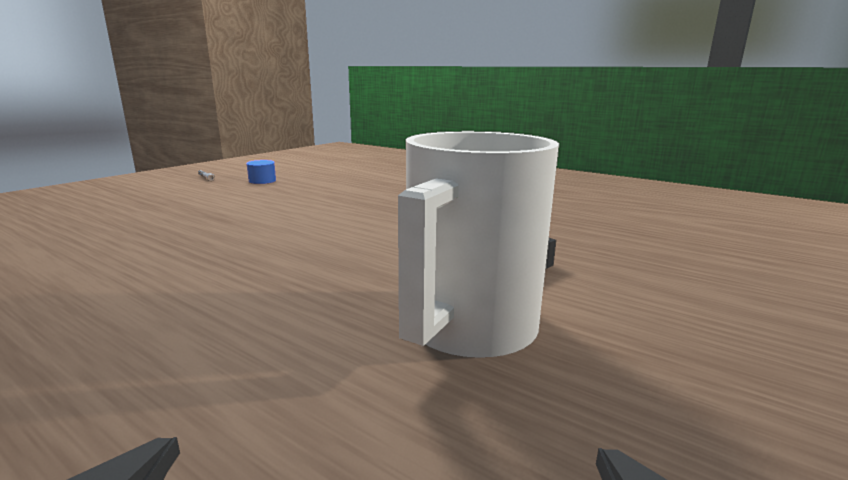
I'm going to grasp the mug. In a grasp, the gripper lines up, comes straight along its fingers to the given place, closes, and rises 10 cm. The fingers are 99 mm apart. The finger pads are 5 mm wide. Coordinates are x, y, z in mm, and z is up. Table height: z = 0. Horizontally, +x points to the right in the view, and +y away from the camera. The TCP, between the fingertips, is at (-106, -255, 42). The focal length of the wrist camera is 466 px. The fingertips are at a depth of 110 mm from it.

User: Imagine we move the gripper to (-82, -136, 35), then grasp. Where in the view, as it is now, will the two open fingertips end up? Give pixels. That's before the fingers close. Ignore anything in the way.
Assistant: (353, 273) and (558, 277)

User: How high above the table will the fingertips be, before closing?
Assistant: 35 mm

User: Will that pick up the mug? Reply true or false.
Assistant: true
